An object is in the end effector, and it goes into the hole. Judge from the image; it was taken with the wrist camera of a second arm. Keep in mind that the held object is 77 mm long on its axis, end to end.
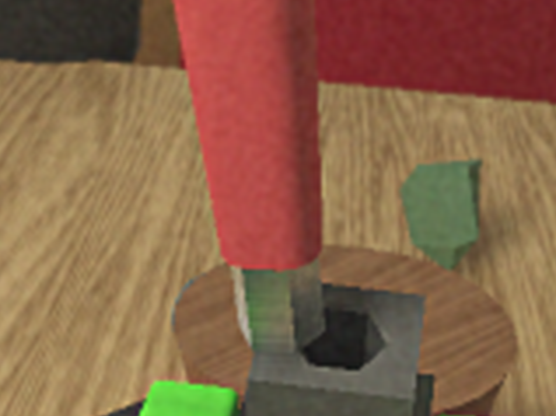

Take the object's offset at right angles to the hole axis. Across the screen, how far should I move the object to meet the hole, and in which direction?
4.1 mm to the right
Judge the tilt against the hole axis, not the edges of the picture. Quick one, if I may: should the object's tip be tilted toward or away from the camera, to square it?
Away
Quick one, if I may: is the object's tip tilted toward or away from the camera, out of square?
Toward
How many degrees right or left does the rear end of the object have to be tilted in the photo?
7° right.
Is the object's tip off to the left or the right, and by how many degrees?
The right, 7°
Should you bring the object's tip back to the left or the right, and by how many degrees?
The left, 7°
